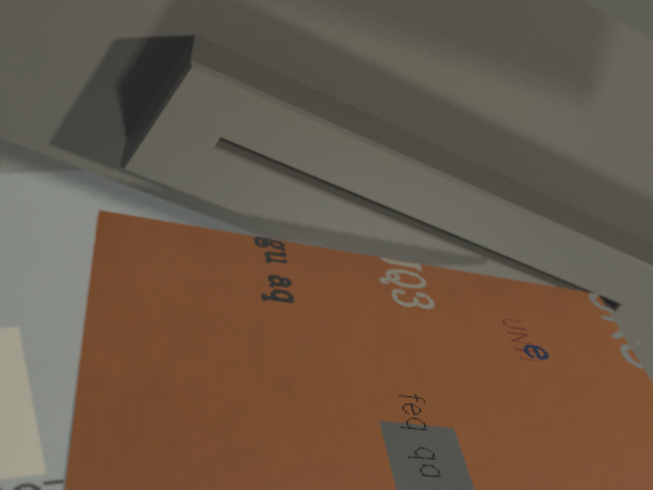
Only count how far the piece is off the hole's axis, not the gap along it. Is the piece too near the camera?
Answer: Yes

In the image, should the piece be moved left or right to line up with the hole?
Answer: Right

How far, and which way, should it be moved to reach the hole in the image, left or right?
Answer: 7.2 mm right

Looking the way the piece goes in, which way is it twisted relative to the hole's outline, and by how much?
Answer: Counterclockwise, 12°

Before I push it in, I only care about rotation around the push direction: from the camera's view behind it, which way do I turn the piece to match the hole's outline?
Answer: Clockwise

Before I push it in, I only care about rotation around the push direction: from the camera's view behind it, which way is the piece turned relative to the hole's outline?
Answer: Counterclockwise

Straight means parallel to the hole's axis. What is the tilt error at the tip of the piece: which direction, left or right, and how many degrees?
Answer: Left, 7°

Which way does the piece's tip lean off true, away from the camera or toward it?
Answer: Away

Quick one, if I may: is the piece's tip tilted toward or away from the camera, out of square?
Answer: Away

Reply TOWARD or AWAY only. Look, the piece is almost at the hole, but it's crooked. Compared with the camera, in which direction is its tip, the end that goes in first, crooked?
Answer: AWAY
